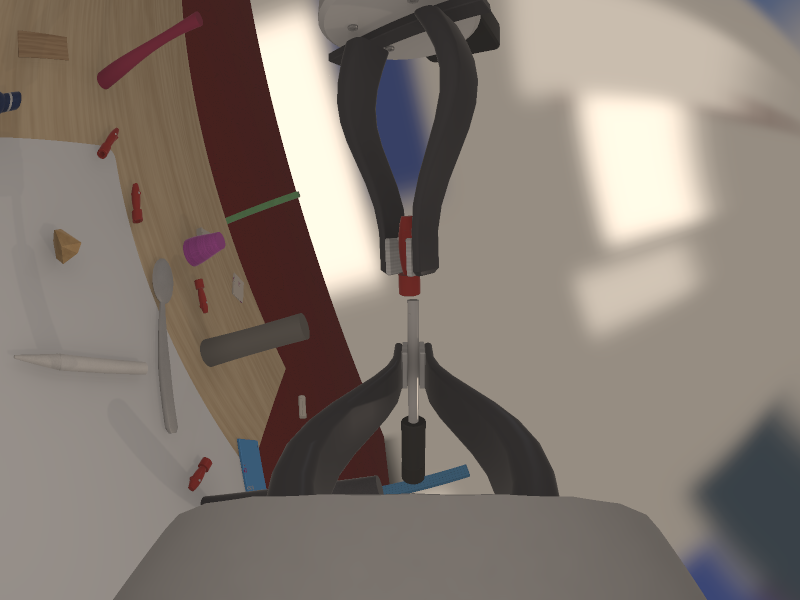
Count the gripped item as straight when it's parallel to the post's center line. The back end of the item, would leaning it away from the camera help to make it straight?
Yes

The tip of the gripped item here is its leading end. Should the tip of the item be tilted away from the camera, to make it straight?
No

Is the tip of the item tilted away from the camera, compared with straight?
Yes

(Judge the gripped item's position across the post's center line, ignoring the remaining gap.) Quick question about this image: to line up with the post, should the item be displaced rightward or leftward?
It should be displaced rightward.

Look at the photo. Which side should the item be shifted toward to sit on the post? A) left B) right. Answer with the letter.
B

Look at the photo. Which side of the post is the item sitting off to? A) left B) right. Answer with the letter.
A
